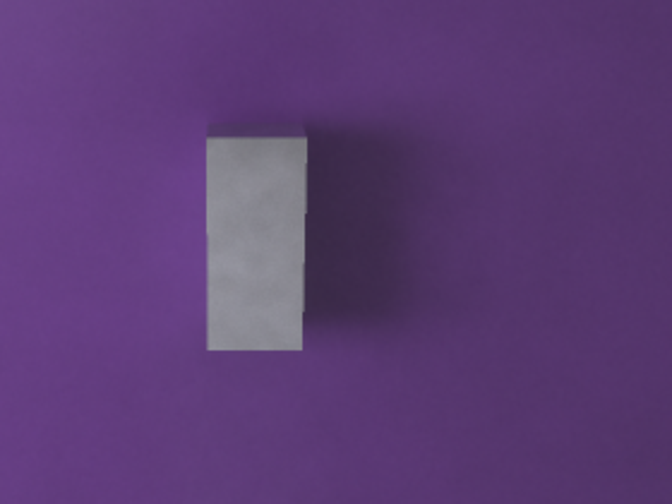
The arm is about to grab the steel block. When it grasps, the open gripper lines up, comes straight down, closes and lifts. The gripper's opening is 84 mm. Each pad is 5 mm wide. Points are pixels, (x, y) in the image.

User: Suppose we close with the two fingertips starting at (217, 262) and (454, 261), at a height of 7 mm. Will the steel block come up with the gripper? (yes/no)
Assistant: no
